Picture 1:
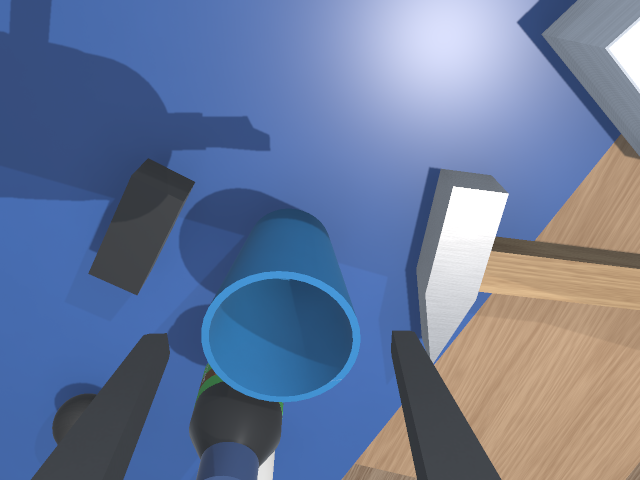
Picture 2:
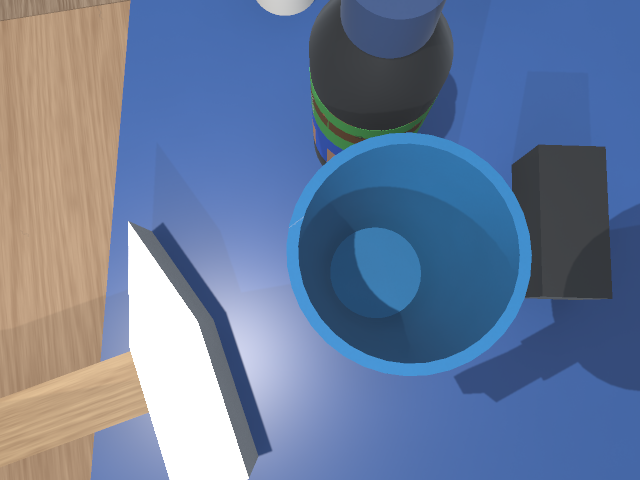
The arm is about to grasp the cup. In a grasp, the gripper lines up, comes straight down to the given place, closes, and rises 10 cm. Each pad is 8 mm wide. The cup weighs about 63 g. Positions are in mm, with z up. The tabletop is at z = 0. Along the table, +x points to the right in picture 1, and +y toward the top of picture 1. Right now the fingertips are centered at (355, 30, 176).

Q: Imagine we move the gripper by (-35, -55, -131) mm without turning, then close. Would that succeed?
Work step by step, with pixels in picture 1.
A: Open fingertips: (174, 281) and (287, 279)
Their height above the table: 45 mm
Way in: clear.
The fingers overlap it by 52 mm from their tips.
Width at the pads: 8 mm
Once gripped, the pads press on it head-on.
Weight: about 63 g
Center of mass: (286, 284), 31 mm horizontally from the middle of where it's gripped
The pads can hold that.
Answer: Yes.

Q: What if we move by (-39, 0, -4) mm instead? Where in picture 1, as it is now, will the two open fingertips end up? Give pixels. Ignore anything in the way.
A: (32, 335) and (251, 332)

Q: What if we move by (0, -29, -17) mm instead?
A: (192, 383) and (379, 380)

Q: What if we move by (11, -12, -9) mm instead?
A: (216, 356) and (420, 354)

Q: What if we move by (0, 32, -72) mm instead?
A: (205, 153) and (370, 152)
